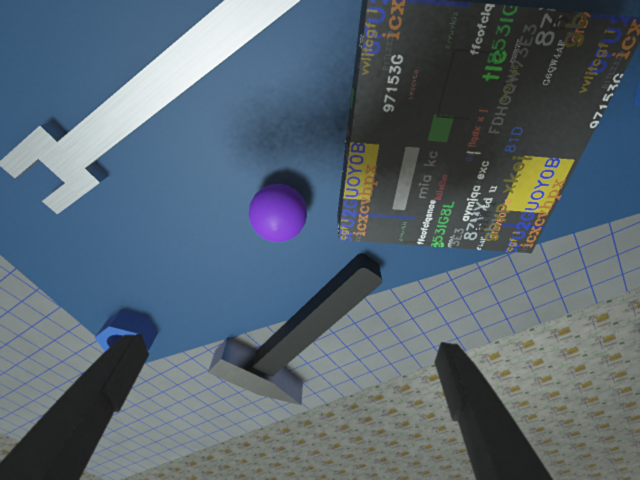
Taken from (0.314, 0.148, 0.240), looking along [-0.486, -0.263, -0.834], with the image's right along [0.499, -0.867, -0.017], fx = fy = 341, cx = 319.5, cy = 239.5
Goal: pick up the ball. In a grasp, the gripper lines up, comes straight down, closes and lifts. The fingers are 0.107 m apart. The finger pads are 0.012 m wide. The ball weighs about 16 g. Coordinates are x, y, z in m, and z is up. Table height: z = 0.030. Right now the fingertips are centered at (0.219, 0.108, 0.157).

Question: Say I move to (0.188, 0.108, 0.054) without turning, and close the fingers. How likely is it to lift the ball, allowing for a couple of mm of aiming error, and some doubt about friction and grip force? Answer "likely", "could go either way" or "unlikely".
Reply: unlikely

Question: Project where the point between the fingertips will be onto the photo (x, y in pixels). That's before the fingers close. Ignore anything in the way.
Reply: (282, 247)

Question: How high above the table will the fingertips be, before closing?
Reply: 0.024 m

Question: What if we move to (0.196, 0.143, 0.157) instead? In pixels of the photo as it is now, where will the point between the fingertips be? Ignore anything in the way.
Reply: (179, 351)

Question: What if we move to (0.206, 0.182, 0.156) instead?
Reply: (74, 290)
